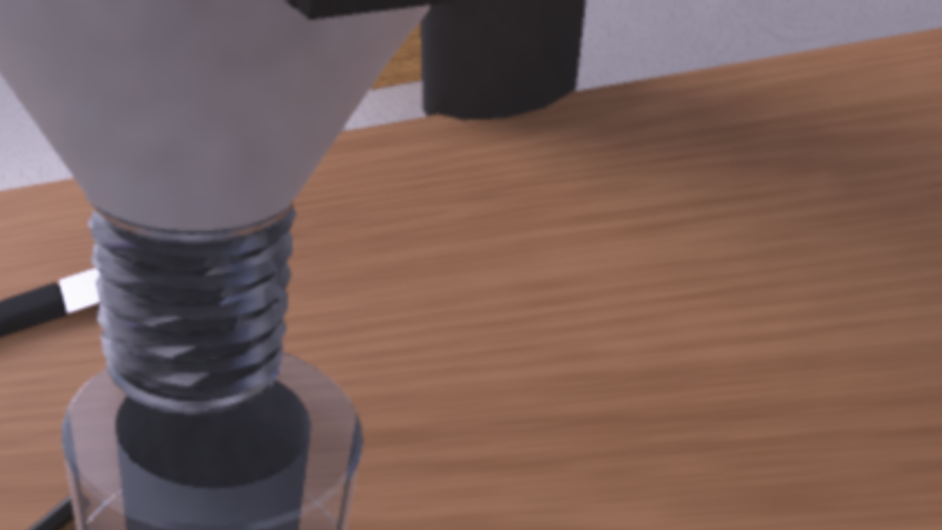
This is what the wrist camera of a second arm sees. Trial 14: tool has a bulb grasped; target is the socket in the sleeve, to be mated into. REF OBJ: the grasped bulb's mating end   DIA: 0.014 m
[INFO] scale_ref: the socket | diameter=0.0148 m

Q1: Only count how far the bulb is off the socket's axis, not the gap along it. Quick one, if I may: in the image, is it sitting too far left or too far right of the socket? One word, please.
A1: left
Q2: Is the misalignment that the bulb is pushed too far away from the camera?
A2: Yes
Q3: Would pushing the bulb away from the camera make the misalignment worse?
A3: Yes
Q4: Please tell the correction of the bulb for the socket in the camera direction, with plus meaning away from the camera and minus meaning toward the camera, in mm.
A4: -5 mm
